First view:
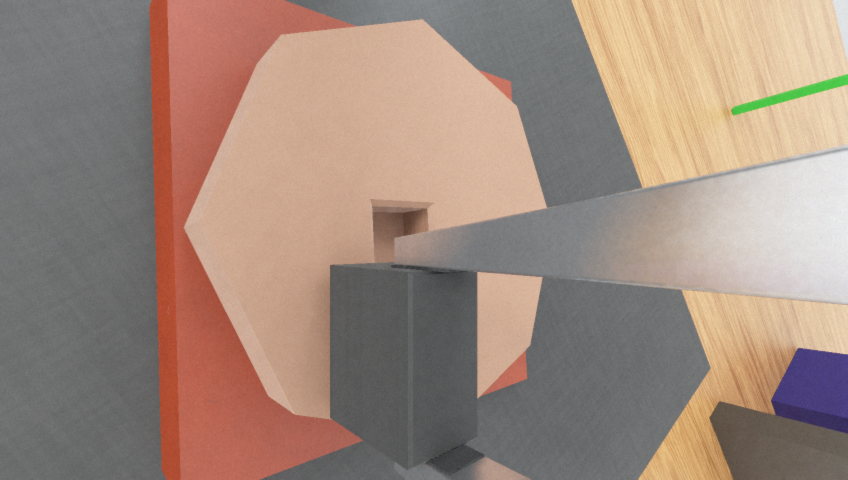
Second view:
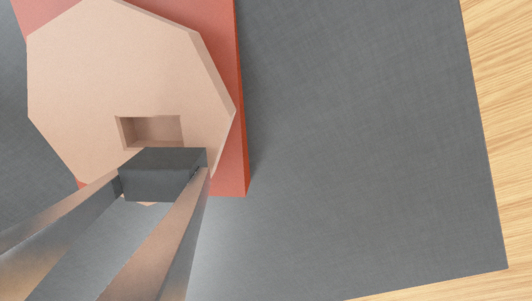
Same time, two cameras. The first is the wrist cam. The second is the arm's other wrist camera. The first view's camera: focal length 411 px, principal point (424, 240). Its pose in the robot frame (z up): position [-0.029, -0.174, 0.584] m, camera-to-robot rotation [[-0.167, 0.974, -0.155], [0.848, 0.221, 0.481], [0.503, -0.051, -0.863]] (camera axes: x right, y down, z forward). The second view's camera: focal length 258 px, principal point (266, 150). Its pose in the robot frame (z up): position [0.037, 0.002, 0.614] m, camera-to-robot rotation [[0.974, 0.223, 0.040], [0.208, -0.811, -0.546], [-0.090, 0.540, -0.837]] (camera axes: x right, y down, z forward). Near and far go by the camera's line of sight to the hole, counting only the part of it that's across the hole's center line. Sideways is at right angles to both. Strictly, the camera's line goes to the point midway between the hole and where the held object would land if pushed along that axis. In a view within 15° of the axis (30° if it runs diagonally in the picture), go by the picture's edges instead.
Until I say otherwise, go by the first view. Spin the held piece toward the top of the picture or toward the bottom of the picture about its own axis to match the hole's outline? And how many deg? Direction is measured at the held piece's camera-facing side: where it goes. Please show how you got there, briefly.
Across its leading end, its midline runs from (362, 265) to (362, 403)
Matched to the hole, that would run from (361, 265) to (363, 403)
So it's rolled about 1° toward the top of the picture
Answer: 1° down
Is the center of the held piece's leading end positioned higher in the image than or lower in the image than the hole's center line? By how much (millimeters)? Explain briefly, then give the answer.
Leading end at (362, 334), hole at (407, 271)
Gap along the axis ≈ 2.6 mm
Pushed straight in, it lands at (358, 333)
Its miss has a component of 67.0 px toward the bottom of the picture
Scale that way ≈ 3.07 px/mm
Offset = 67.0 / 3.07 = 21.8 mm
Answer: 21.8 mm lower
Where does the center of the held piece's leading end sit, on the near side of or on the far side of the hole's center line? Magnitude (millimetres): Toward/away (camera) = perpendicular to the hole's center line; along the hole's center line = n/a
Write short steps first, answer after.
The first view: leading end at (362, 334), hole at (407, 271)
The second view: leading end at (178, 161), hole at (150, 133)
Let g be the gap along the axis, d the offset away from the first view's camera, and s the offset downward in the first view
s ≈ 21.9 mm
In the first view it looks -13.7 mm out along the axis: 0.6 g + 0.79 d - 0.1 s = -13.7
In the second view it looks -2.5 mm out along the axis: 0.58 g - 0.55 d - 0.6 s = -2.5
Solving: g = 2.6 mm, d = -16.6 mm
Answer: 16.6 mm to the near side
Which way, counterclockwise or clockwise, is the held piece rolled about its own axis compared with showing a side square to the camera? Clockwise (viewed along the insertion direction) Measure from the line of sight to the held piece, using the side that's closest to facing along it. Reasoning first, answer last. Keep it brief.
Across its leading end, its midline runs from (362, 265) to (362, 403)
Square to the camera, that would run from (384, 270) to (338, 405)
So it's rolled about 23° counterclockwise
Answer: Counterclockwise
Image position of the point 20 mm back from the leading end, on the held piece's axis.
(402, 347)
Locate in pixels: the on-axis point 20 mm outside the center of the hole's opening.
(446, 271)
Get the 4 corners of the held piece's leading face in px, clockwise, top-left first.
(331, 267), (390, 264), (390, 395), (331, 413)
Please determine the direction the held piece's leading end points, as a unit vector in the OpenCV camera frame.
[-0.65, 0.00, 0.76]
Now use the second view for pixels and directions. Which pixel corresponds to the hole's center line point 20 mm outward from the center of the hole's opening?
(135, 144)
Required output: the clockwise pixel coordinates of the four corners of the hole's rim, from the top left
(117, 117), (178, 117), (183, 149), (125, 148)
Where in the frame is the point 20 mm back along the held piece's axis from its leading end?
(167, 173)
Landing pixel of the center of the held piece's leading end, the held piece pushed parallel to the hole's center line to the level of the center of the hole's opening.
(179, 159)
